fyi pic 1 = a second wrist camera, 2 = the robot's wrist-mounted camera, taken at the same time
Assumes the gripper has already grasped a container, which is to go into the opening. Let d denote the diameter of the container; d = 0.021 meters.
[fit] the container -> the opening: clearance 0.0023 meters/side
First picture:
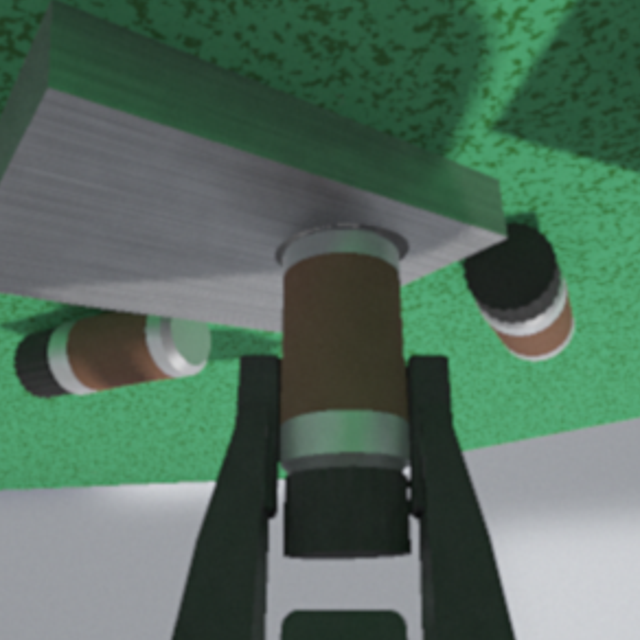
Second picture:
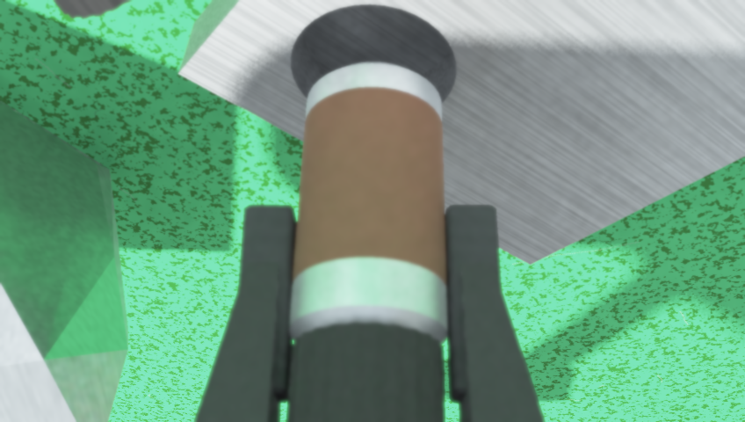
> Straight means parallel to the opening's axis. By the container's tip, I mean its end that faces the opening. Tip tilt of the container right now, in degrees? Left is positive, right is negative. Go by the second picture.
+3°
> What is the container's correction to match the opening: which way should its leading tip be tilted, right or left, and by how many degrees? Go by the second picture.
Right, 3 degrees
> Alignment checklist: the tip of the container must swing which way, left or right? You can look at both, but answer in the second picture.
right
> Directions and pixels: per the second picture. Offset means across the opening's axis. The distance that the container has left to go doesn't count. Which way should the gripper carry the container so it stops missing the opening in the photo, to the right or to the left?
It should carry it to the left.
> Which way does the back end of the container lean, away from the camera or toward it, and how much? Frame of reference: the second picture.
Away from the camera, 6 degrees.
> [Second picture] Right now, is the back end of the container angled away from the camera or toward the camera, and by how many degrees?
Away from the camera, 6 degrees
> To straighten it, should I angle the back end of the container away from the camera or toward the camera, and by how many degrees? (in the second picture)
Toward the camera, 6 degrees
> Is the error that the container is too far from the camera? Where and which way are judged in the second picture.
Yes
